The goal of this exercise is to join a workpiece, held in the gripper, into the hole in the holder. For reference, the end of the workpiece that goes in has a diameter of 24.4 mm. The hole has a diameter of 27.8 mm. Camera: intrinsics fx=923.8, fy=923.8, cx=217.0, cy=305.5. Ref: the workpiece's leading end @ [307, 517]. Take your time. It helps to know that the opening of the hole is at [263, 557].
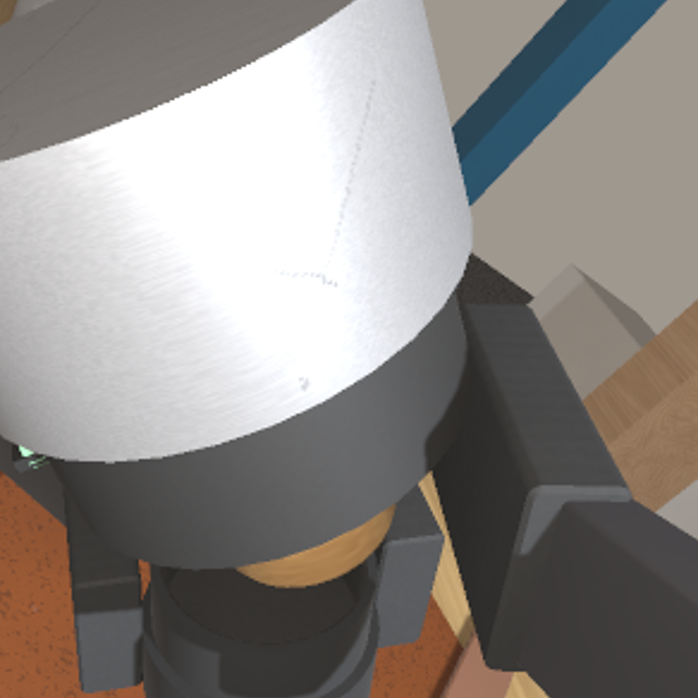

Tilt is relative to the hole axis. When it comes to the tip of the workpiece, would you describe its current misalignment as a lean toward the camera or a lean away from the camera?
Away
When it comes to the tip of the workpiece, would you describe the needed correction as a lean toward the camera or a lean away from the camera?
Toward
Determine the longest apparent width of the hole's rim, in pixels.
201 px
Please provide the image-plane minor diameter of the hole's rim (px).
150 px
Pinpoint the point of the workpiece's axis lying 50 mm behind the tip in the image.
[176, 192]
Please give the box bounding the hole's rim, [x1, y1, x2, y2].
[163, 489, 363, 640]
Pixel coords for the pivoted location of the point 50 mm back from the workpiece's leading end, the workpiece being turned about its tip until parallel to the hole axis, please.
[341, 167]
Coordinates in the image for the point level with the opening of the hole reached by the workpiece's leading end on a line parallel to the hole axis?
[303, 561]
